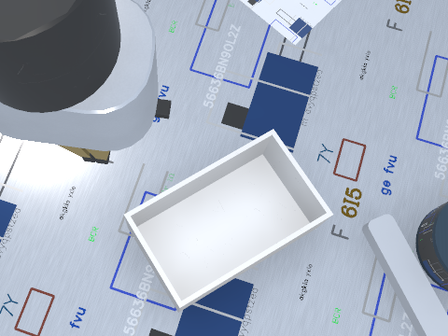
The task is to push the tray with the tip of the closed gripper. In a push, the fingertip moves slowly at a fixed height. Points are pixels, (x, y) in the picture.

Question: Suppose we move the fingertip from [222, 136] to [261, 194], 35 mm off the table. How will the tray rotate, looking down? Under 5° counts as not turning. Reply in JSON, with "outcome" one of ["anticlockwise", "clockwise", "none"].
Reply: {"outcome": "clockwise"}
